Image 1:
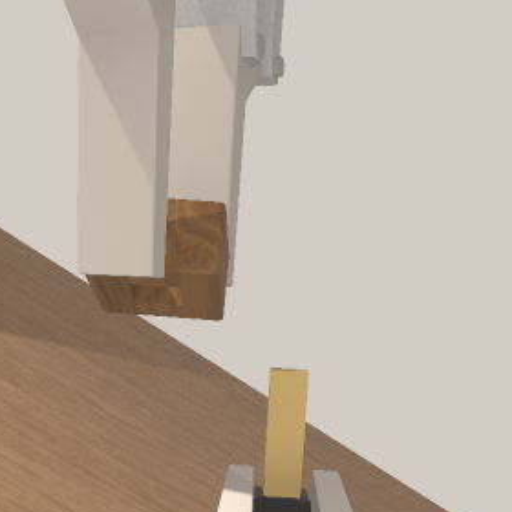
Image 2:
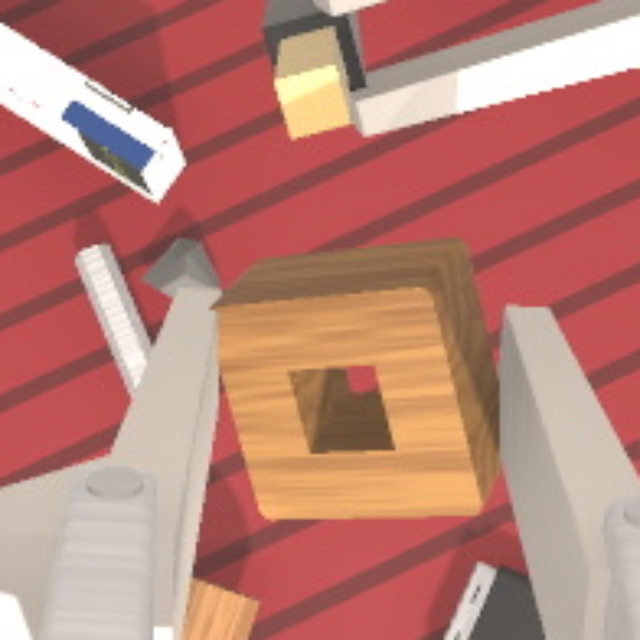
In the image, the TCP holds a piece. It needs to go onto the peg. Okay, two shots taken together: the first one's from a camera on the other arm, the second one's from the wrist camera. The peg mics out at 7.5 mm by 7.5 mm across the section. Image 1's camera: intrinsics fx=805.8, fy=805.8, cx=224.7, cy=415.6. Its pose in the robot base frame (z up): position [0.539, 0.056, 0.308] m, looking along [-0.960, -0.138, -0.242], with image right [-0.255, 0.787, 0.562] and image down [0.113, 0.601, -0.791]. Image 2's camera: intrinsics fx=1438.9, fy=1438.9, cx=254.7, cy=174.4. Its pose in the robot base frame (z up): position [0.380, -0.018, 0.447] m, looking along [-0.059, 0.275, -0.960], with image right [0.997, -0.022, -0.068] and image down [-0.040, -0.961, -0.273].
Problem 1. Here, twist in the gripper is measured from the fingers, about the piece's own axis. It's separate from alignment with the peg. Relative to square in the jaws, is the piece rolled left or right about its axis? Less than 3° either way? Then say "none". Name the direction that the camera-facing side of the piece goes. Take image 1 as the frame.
Right
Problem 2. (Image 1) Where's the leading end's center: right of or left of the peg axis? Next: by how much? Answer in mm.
Left, 27.6 mm
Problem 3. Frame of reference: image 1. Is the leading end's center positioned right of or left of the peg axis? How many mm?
Left, 27.6 mm
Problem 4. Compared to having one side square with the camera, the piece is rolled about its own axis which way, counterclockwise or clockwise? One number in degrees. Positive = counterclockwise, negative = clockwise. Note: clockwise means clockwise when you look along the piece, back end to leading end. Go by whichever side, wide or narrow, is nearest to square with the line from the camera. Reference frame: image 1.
-9
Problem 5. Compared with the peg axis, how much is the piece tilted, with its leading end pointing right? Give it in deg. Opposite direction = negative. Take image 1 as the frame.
-2
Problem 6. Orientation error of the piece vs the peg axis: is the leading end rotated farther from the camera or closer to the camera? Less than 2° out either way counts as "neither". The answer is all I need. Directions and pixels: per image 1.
Closer
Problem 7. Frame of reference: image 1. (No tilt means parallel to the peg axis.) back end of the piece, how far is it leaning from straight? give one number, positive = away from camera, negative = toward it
+20°
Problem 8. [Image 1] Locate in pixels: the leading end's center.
(156, 294)
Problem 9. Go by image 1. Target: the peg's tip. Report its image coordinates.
(289, 369)
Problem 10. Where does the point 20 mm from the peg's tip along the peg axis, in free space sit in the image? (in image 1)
(295, 269)
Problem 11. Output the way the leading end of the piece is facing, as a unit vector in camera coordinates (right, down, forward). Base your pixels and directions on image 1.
[-0.09, 0.97, -0.21]
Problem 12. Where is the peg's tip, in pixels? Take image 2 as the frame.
(312, 102)
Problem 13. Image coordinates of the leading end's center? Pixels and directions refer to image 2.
(382, 351)
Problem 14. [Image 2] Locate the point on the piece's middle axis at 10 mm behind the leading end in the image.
(354, 391)
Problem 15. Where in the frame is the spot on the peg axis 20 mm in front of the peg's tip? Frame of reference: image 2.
(311, 146)
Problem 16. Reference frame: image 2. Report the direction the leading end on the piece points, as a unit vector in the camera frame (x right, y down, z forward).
[0.38, -0.32, 0.87]
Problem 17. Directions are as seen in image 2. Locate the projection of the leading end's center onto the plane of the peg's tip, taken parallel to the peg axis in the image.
(377, 308)
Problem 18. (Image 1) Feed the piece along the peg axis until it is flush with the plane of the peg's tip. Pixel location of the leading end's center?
(153, 362)
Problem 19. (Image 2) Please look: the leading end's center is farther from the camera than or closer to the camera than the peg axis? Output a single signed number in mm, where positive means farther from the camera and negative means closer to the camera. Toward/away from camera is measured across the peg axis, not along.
26.8
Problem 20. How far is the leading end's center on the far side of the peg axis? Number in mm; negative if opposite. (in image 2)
26.8
